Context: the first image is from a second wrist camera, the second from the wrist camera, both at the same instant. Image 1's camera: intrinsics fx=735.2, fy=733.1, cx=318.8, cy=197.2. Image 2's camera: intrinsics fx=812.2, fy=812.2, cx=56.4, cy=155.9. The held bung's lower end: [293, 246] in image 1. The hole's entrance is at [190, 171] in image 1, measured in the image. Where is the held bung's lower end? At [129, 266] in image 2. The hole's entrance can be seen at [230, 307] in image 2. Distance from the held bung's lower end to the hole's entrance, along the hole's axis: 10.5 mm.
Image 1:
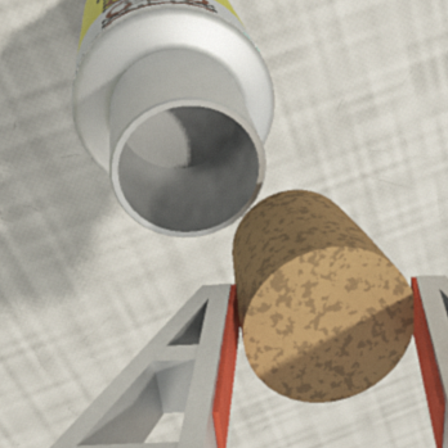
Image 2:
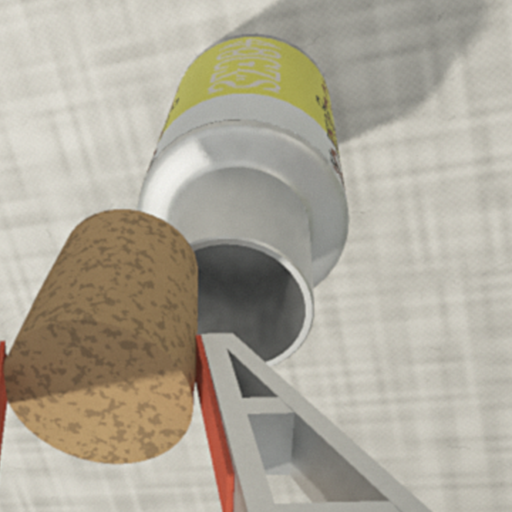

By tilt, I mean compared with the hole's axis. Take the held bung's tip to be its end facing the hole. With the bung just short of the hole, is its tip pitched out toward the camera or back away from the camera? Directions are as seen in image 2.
Out toward the camera
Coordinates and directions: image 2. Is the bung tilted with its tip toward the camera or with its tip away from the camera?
It's tilted 6° with its tip toward the camera.
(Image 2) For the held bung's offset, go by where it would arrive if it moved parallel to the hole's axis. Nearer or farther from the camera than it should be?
nearer
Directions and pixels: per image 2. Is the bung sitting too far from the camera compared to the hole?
No
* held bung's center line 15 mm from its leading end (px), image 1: [310, 284]
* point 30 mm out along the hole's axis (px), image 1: [208, 256]
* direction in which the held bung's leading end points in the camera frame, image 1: [-0.23, -0.35, 0.91]
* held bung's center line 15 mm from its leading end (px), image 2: [113, 326]
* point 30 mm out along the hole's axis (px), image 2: [219, 421]
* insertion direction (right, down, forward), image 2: [0.25, -0.38, 0.89]
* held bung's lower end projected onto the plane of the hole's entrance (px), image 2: [139, 236]
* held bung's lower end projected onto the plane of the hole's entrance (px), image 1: [281, 219]
